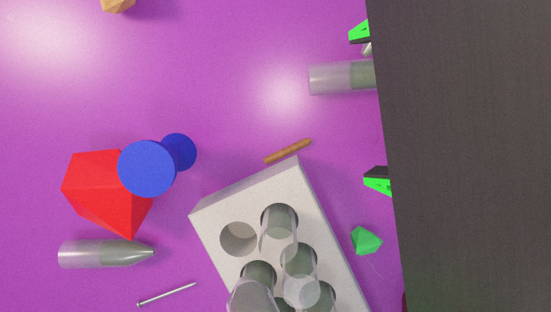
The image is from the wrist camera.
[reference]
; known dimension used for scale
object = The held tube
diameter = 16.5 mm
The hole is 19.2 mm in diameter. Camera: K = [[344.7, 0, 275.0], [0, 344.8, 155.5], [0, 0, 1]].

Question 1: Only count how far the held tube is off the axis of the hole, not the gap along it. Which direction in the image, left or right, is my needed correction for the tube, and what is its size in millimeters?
Left, 6.7 mm

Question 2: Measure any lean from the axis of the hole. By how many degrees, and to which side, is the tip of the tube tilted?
16.2° to the left
